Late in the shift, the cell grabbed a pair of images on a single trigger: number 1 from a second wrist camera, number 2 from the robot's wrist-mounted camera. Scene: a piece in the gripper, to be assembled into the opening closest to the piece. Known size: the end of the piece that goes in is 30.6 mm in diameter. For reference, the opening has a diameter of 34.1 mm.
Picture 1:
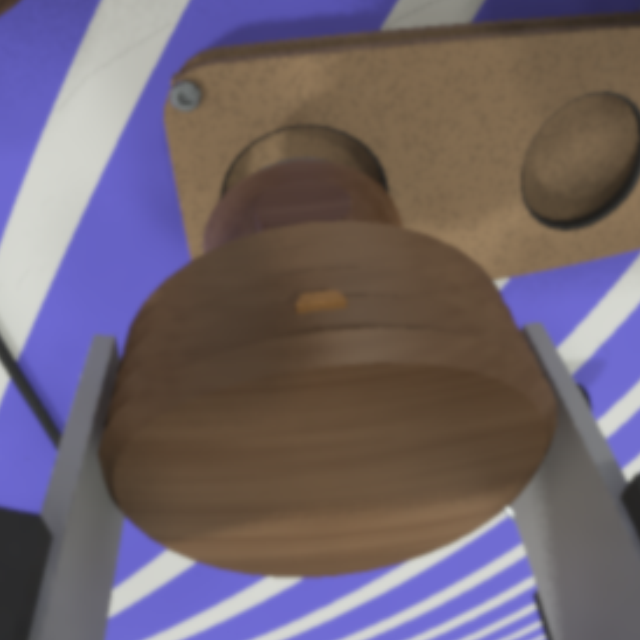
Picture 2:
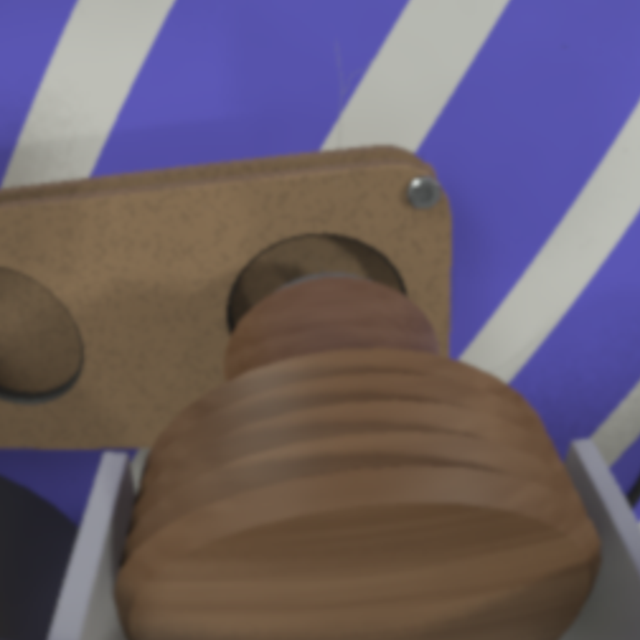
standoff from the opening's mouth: 8.4 mm
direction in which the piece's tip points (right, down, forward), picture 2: [-0.01, -0.35, 0.94]
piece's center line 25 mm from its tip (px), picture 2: (340, 434)
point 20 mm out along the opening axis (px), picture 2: (325, 379)
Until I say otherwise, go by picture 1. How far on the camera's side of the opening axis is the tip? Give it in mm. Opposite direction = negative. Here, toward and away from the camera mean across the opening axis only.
0.6
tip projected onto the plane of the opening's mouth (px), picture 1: (298, 201)
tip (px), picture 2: (329, 342)
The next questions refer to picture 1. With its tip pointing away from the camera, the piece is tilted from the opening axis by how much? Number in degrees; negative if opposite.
0
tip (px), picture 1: (300, 223)
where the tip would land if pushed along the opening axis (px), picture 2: (325, 318)
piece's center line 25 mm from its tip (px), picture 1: (311, 306)
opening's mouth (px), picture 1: (305, 202)
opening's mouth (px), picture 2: (318, 316)
